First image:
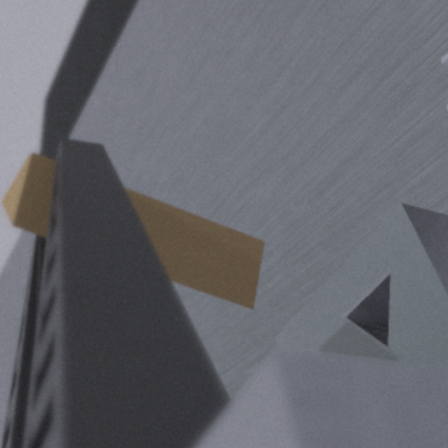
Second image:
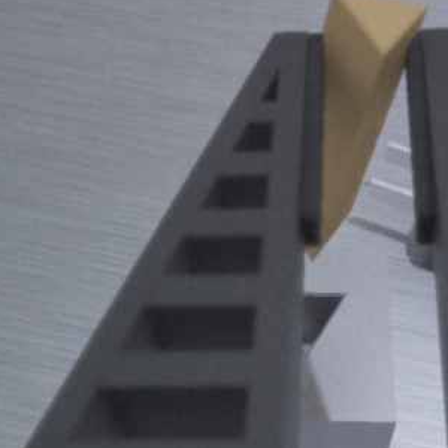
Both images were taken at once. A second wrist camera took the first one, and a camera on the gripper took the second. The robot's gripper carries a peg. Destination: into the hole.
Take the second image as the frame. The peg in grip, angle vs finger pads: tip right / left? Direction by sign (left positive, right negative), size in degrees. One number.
14
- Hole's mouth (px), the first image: (371, 311)
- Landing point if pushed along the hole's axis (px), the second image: (306, 305)
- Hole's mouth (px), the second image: (306, 313)
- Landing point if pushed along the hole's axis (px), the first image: (369, 305)
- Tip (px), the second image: (312, 226)
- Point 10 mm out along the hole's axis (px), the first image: (322, 300)
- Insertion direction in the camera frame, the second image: [-0.07, 0.68, 0.73]
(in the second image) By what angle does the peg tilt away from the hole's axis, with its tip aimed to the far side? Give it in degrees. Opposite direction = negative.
-1
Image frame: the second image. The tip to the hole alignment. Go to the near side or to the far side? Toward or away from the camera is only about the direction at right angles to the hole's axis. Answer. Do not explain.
Near side
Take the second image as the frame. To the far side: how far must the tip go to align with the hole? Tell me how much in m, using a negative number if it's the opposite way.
-0.002
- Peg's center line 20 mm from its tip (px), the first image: (146, 241)
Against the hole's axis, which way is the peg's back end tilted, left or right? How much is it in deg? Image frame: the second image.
8° right
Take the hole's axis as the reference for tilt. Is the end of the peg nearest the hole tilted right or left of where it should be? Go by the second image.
left
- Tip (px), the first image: (247, 278)
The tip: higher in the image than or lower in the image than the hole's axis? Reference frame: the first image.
Higher
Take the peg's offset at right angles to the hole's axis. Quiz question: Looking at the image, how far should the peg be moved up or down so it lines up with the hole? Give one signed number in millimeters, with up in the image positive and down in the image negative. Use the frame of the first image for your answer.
-1 mm
